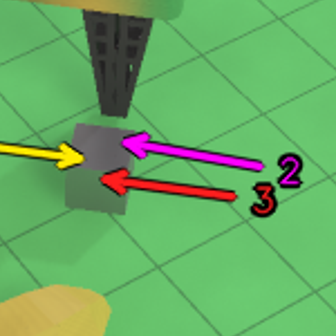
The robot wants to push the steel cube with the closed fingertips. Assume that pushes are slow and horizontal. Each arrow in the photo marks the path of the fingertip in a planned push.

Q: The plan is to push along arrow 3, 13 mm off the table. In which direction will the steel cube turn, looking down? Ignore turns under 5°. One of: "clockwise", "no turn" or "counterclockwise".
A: clockwise
